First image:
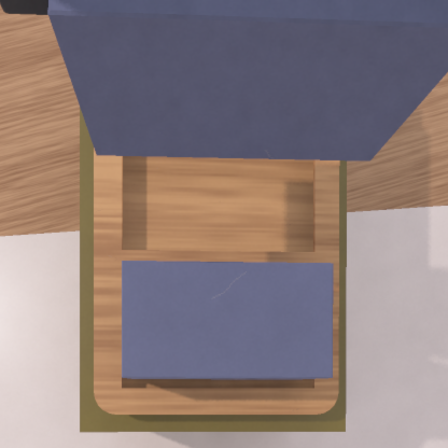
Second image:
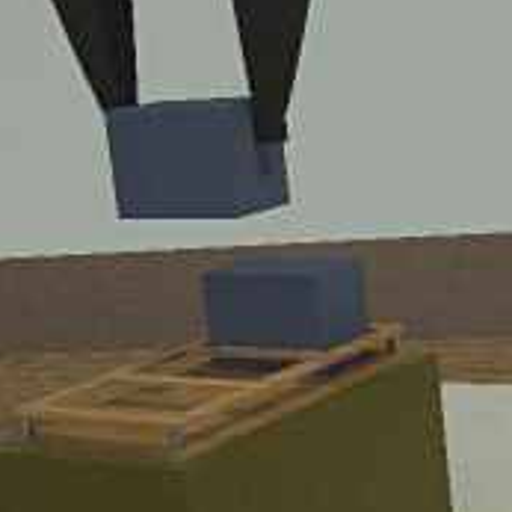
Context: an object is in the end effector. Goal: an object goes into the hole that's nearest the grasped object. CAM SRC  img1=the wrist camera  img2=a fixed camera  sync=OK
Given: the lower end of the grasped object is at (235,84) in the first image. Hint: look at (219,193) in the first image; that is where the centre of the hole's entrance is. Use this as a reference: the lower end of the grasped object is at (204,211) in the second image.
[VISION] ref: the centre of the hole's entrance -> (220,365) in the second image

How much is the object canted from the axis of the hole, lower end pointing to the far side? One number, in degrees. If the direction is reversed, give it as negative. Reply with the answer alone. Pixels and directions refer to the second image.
0

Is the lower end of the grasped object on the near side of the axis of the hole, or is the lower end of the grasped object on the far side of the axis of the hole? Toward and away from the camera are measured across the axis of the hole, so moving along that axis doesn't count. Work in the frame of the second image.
near side

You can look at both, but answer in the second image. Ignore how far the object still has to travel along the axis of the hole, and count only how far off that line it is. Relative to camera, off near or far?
Near

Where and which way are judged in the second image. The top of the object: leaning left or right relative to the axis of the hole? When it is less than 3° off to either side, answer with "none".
none

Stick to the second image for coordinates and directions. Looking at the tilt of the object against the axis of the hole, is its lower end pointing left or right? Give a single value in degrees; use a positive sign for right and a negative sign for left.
0

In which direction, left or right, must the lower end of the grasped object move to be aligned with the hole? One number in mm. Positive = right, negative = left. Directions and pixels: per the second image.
-1.2
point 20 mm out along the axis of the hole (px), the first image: (225,167)
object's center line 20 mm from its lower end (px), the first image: (248,15)
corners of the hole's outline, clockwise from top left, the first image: (122,134), (315,138), (314,252), (122,249)
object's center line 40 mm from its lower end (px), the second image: (190,105)
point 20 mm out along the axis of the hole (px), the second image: (213,314)
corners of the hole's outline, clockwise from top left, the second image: (125,373), (187,350), (315,356), (256,381)
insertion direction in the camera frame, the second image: [0.10, 0.97, 0.23]
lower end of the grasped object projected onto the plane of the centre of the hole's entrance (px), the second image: (223,365)
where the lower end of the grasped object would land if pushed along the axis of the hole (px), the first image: (213,192)

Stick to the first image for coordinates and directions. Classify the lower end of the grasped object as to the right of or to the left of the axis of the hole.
left
